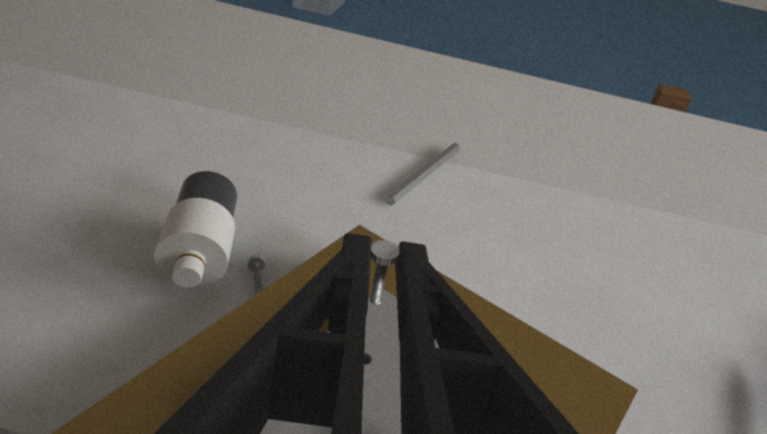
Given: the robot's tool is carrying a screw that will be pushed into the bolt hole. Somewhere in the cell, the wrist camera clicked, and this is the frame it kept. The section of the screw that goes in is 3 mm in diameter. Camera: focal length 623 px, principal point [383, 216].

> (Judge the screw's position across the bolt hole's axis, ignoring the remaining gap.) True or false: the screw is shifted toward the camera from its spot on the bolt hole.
True
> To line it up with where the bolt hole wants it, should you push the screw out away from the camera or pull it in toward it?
Push out
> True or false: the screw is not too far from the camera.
True
